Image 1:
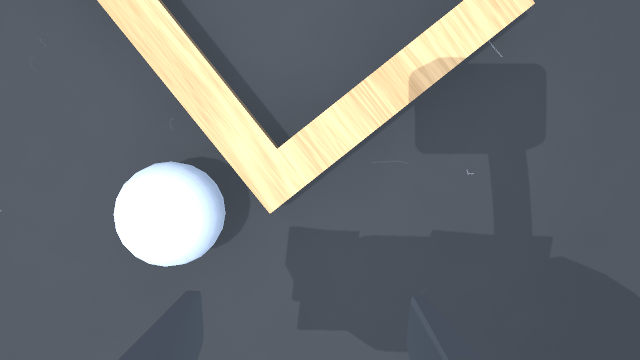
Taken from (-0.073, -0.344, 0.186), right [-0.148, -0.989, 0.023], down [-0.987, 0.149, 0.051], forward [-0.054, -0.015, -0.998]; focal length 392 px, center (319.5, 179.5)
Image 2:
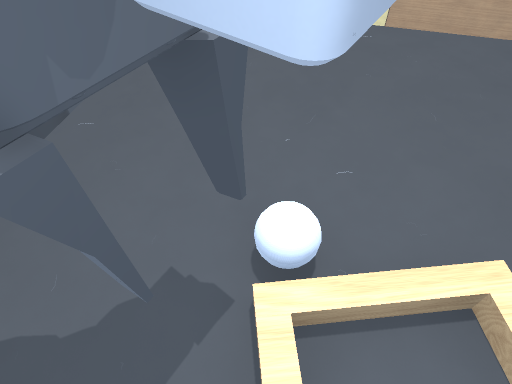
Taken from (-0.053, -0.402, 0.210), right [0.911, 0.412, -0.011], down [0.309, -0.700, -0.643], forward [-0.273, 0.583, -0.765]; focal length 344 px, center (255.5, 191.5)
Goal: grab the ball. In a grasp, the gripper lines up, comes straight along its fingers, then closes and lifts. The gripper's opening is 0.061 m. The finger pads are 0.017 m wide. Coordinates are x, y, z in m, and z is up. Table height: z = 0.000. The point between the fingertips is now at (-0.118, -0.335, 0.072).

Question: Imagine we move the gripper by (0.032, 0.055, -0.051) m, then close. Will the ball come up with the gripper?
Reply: Yes

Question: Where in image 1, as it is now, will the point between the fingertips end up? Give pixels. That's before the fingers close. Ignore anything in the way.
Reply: (167, 214)

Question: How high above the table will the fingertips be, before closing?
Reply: 0.022 m
